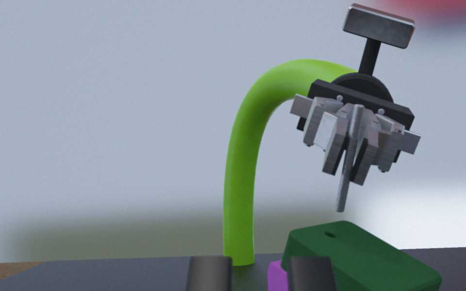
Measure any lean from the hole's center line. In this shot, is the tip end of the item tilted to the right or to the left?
It's tilted to the right.
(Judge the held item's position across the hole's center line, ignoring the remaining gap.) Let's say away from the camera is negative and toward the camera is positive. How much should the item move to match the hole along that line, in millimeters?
+9.5 mm
